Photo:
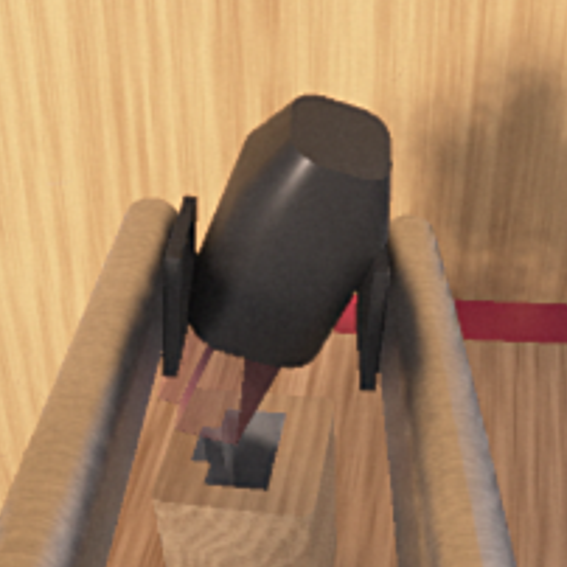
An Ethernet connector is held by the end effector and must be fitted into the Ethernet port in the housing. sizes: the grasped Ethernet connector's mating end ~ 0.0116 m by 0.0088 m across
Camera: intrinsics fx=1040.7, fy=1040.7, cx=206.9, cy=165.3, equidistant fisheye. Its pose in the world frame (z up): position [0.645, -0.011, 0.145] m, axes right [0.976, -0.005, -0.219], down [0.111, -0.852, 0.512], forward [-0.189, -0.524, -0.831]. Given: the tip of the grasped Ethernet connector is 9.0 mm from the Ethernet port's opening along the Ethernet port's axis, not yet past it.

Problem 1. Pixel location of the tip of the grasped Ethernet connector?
[210, 394]

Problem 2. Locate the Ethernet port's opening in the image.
[246, 448]

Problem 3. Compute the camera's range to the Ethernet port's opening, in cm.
11.8 cm

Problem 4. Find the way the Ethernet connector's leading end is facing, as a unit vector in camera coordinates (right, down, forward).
[-0.28, 0.71, 0.65]

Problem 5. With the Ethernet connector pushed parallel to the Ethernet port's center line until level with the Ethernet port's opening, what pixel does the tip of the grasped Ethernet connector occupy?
[217, 452]

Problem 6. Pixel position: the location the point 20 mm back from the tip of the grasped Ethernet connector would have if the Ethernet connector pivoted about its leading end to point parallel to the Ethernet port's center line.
[191, 239]

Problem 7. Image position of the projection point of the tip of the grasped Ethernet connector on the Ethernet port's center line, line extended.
[240, 389]

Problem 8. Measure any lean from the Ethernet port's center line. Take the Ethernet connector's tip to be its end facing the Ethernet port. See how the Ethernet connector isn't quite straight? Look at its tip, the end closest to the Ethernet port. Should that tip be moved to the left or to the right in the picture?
Right

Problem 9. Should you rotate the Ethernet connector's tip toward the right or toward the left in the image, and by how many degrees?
Toward the right, 21°

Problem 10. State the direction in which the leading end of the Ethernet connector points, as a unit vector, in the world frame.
[-0.32, -0.94, -0.11]

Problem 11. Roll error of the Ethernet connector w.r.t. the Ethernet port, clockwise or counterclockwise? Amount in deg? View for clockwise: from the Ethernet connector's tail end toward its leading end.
8° counterclockwise

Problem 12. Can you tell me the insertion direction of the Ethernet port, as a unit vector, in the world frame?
[0.09, -1.00, 0.00]

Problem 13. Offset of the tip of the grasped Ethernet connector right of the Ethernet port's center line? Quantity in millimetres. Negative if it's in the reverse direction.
-3

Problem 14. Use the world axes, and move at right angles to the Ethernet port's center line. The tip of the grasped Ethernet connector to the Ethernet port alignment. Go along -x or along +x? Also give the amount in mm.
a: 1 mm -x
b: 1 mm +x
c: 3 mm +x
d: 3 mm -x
c

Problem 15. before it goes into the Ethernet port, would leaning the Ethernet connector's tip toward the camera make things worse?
no

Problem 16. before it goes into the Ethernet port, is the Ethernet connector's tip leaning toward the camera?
no
